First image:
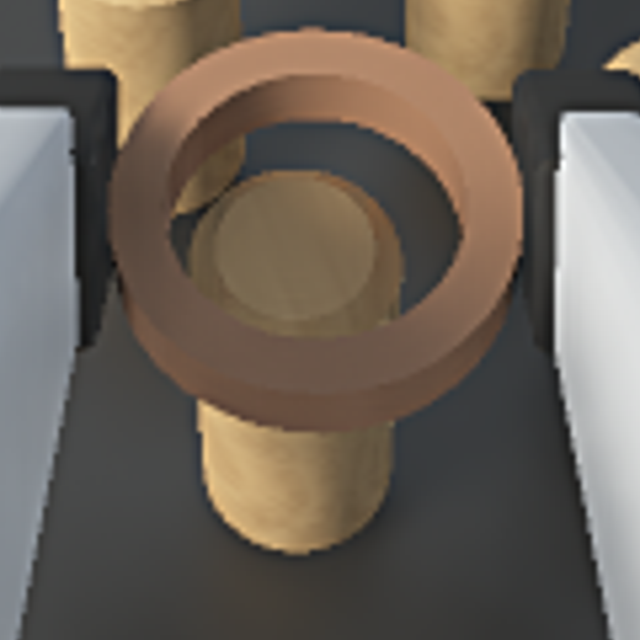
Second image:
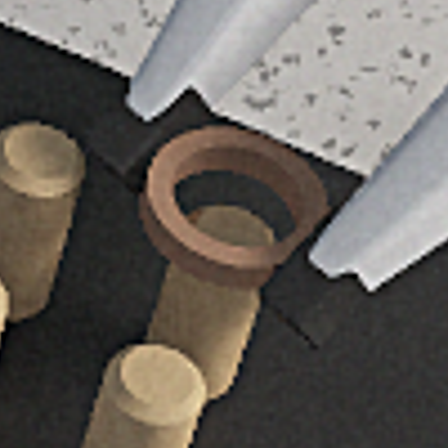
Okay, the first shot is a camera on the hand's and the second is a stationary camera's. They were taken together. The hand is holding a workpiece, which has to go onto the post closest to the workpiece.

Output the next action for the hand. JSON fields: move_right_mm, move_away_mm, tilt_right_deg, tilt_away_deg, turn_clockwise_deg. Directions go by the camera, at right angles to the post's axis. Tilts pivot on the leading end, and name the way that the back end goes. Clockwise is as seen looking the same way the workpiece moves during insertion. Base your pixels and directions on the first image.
{"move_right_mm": -1.5, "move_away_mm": 0.7, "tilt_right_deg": 0, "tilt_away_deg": 0, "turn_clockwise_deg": 0}
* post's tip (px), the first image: [295, 246]
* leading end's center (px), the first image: [315, 243]
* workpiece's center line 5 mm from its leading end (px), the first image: [315, 206]
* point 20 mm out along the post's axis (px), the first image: [293, 87]
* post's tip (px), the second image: [231, 233]
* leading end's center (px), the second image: [230, 219]
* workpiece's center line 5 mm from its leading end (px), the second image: [236, 199]
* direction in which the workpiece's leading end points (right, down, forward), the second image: [-0.13, 0.67, 0.73]
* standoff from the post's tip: 1.6 mm
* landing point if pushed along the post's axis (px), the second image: [227, 226]
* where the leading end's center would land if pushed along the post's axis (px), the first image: [315, 255]
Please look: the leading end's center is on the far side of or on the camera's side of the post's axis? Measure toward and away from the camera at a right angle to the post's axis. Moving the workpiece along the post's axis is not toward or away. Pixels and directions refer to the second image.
far side
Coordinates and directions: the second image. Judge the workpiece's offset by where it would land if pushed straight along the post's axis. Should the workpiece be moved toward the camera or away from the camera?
toward the camera
